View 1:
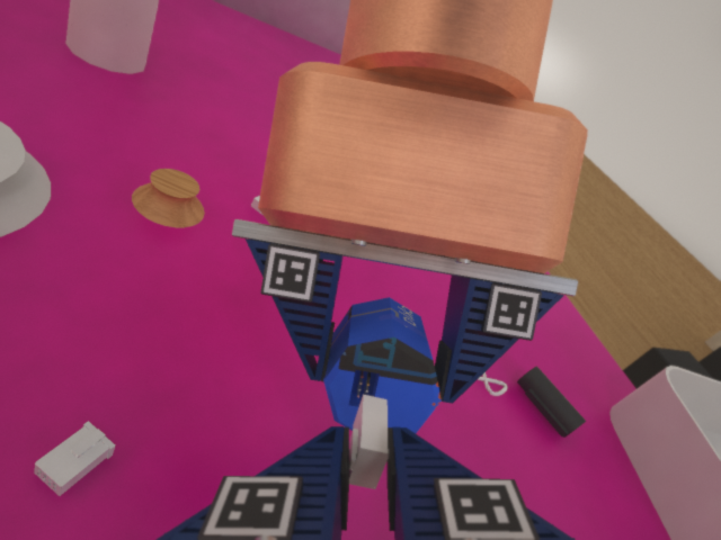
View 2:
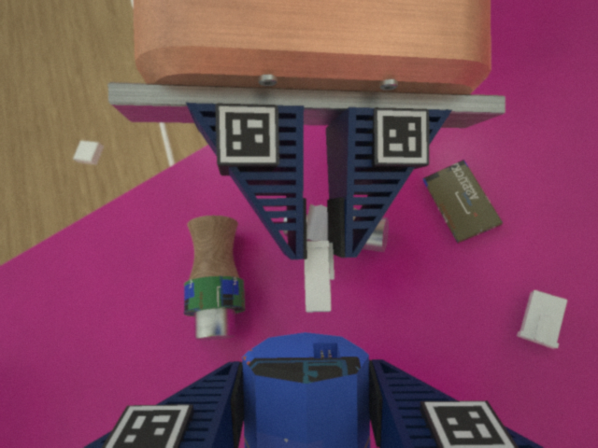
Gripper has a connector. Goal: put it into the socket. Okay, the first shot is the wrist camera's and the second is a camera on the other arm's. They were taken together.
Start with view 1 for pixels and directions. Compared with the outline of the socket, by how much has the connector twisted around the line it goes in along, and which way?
Clockwise, 4°.
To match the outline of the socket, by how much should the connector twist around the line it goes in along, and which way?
Anticlockwise, 4°.
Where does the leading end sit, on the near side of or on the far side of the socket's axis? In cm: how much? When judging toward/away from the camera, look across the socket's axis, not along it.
0.0 cm
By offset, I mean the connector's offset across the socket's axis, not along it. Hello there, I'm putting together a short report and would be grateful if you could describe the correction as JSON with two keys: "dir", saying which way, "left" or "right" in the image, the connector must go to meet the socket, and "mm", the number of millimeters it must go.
{"dir": "left", "mm": 2}
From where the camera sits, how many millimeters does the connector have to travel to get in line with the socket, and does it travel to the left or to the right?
2 mm, to the left
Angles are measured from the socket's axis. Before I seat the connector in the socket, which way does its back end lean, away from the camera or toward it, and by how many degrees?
Away from the camera, by 11 degrees.
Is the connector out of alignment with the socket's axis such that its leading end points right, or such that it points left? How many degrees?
right, 1 degree
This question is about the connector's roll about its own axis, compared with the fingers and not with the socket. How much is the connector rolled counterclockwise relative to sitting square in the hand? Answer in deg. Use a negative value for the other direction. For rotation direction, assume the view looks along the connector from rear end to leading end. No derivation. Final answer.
-15
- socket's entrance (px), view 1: (363, 389)
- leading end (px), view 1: (369, 411)
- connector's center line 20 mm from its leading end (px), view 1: (368, 464)
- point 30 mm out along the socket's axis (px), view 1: (362, 445)
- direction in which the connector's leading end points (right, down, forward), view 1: [0.04, -0.45, 0.89]
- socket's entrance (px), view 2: (326, 350)
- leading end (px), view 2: (319, 310)
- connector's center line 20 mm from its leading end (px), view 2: (316, 248)
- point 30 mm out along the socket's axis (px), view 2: (324, 257)
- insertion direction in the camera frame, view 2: [0.02, 1.00, 0.03]
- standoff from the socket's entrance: 1.3 cm
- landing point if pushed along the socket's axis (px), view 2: (319, 350)
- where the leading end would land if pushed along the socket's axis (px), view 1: (369, 390)
